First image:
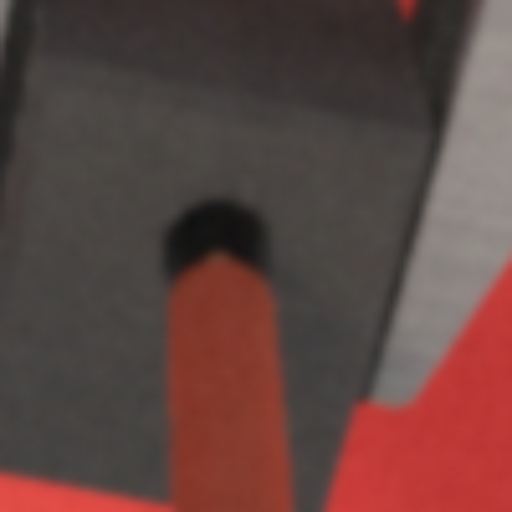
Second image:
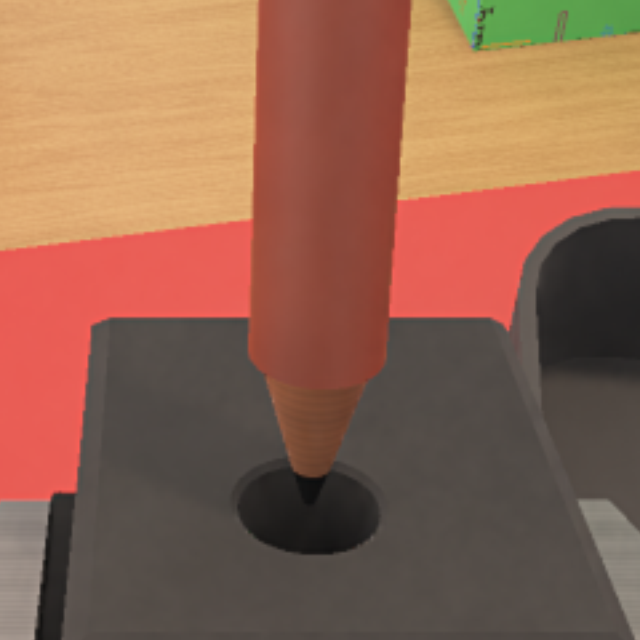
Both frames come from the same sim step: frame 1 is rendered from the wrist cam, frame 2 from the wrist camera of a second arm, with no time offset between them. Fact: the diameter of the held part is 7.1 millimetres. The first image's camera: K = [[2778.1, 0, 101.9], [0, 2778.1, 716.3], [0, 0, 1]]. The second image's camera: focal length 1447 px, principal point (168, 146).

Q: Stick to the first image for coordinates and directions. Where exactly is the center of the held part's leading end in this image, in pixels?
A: (217, 255)
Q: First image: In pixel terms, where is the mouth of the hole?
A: (217, 254)
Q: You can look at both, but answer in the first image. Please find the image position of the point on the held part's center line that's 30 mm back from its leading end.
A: (228, 448)
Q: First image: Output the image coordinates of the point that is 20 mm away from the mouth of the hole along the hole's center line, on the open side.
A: (225, 376)
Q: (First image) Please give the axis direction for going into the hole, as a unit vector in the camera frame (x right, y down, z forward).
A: [0.01, -0.54, 0.84]
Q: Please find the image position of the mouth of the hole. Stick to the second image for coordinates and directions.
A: (309, 503)
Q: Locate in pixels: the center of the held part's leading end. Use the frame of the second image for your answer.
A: (309, 501)
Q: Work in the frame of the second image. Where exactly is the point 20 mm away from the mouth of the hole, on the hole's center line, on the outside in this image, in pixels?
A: (325, 169)
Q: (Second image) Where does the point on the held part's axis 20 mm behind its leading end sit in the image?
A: (326, 166)
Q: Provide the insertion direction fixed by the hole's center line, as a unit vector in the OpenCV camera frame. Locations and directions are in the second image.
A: [0.00, 0.92, 0.40]
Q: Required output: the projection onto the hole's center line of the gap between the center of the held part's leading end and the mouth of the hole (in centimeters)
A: 0.0 cm
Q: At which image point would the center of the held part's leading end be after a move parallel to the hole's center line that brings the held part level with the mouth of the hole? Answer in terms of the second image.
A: (309, 503)
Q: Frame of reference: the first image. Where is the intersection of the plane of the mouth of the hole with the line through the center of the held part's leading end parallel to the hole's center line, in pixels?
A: (217, 254)
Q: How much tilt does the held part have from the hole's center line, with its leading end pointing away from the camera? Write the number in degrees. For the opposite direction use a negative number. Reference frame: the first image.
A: 0
